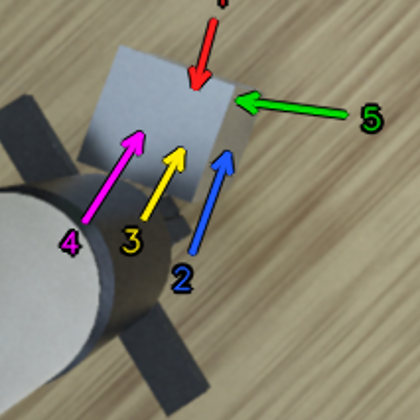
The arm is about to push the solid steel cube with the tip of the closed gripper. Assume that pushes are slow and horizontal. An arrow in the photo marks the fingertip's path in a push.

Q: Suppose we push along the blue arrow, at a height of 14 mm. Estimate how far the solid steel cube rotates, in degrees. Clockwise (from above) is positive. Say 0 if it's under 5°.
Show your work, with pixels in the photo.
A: The push goes from [192, 252] to [227, 154].
In the photo, it goes mostly up.
The center of mass is at [180, 123]. Projected to the push's height, it's at [189, 123].
The push's line passes right of the center of mass.
Pushing up, right of the center of mass, turns it counterclockwise.
Answer: -40
